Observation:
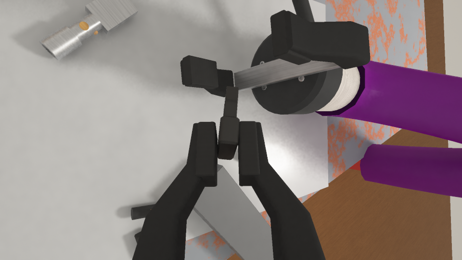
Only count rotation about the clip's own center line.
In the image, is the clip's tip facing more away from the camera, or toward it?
Away
